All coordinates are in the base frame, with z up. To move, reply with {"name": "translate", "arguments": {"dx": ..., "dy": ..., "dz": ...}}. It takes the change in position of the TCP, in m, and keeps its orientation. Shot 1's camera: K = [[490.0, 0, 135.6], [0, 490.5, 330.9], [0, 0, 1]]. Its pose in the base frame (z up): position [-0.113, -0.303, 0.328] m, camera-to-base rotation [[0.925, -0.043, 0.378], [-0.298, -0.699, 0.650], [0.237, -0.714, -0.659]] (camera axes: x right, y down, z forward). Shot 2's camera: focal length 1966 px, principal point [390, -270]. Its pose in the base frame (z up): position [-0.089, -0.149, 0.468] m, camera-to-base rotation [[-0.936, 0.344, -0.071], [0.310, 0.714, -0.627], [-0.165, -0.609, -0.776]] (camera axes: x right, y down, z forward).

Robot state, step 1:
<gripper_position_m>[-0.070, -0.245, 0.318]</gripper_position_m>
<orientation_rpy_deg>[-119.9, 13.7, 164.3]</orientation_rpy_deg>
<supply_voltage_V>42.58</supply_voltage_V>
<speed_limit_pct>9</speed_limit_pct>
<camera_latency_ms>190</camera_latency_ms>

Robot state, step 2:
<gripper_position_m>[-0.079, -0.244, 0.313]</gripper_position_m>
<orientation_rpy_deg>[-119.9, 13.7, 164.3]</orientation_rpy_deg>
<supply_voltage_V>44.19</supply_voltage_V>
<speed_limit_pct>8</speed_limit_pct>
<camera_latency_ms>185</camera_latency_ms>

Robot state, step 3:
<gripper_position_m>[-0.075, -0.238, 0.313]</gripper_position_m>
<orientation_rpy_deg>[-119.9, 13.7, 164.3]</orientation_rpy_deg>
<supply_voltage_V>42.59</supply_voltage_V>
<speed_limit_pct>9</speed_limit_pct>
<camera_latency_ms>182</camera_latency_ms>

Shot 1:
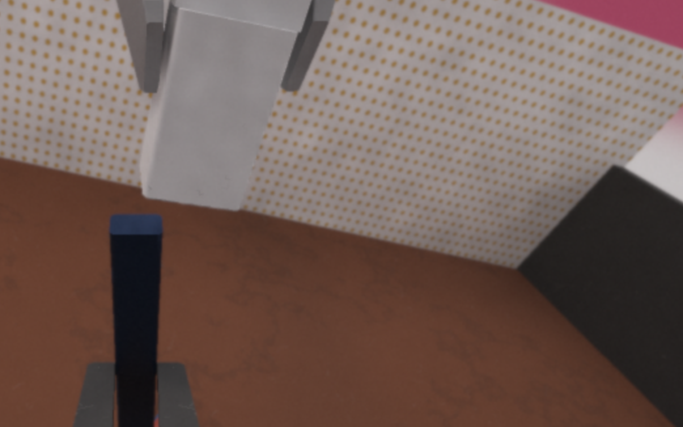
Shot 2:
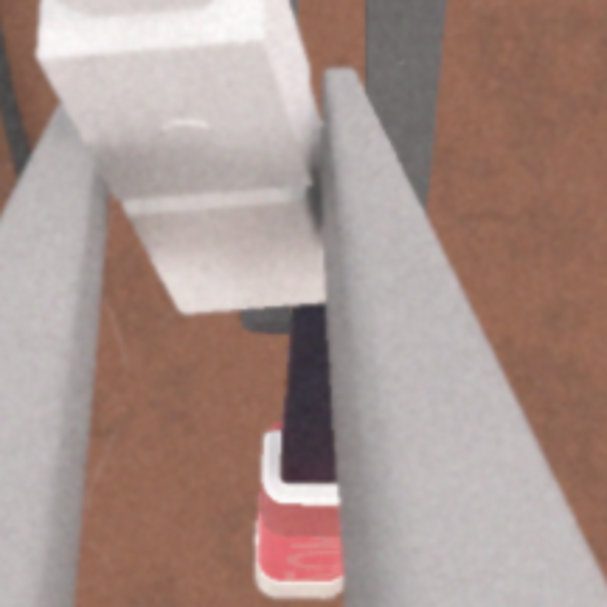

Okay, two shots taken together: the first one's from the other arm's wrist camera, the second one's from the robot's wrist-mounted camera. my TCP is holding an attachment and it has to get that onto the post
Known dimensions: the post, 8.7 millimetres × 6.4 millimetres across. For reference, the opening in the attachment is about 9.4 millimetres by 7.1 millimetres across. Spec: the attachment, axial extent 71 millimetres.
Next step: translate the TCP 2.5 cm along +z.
{"name": "translate", "arguments": {"dx": 0.000, "dy": 0.000, "dz": 0.025}}

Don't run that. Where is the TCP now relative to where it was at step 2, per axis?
[0.004, 0.006, 0.000]

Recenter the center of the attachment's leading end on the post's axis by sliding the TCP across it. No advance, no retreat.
{"name": "translate", "arguments": {"dx": -0.009, "dy": -0.002, "dz": -0.002}}

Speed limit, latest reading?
9%
